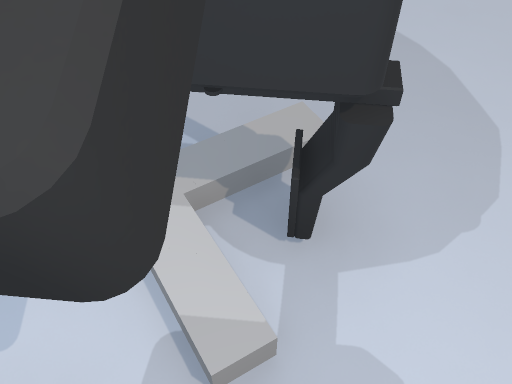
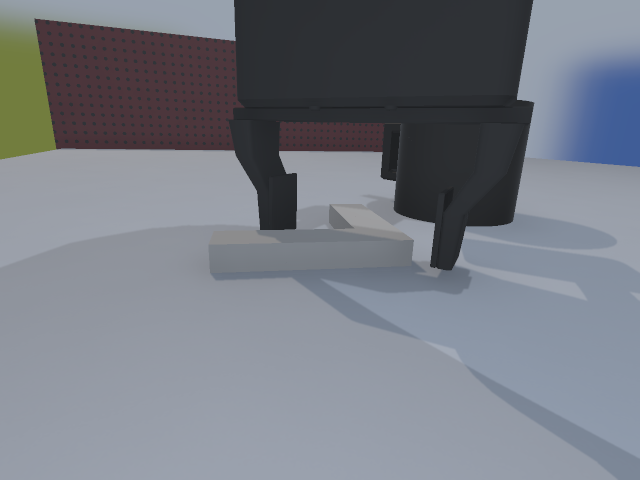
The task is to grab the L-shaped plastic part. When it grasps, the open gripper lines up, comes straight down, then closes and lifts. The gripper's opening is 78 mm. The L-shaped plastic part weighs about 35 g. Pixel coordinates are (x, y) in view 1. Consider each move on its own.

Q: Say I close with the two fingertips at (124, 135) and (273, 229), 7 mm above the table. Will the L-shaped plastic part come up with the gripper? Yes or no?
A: Yes

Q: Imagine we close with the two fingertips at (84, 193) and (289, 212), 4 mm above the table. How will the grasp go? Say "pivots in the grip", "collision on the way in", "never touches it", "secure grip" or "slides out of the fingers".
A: secure grip

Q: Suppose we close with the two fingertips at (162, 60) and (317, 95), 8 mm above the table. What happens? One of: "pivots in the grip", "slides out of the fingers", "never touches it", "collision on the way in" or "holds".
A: never touches it

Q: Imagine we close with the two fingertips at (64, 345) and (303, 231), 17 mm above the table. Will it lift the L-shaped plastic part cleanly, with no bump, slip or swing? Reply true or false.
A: false

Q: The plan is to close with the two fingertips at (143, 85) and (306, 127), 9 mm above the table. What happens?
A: A finger hits the L-shaped plastic part on the way in.

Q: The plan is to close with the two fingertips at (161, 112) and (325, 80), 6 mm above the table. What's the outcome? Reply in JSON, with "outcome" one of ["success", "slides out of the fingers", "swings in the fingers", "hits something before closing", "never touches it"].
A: {"outcome": "never touches it"}

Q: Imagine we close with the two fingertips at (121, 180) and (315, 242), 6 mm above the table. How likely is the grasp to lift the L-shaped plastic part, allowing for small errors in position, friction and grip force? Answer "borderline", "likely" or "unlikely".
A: borderline
